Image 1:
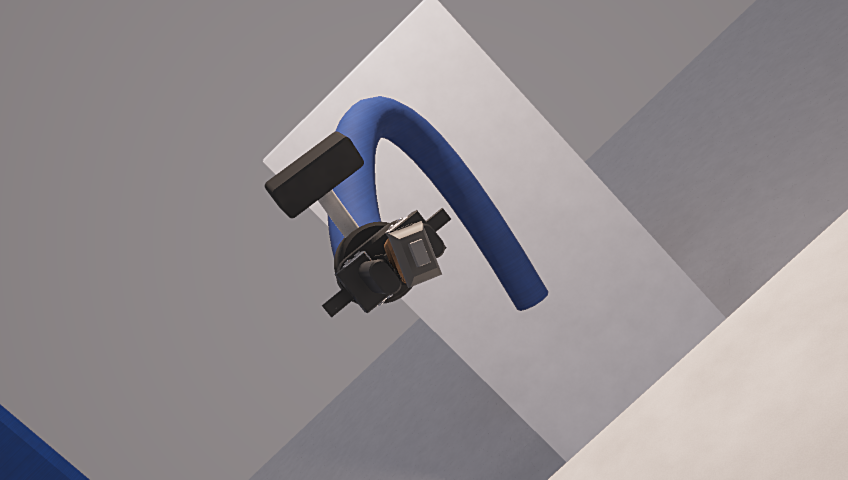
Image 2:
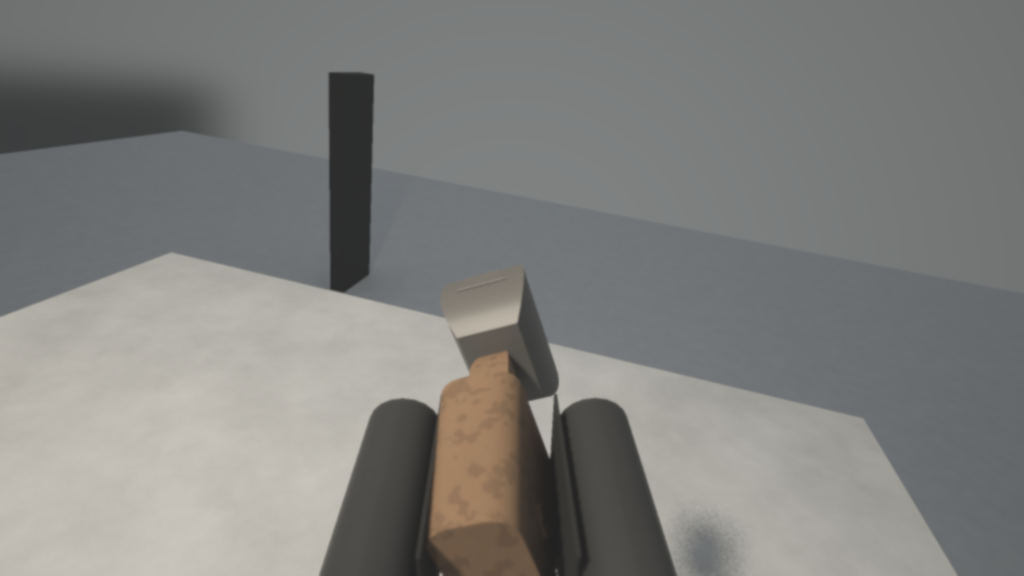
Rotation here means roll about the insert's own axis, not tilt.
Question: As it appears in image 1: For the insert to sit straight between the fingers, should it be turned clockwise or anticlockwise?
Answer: Anticlockwise
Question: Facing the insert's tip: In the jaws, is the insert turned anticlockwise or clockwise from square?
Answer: Clockwise
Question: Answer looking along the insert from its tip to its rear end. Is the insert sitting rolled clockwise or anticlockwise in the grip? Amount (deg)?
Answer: Clockwise, 18°
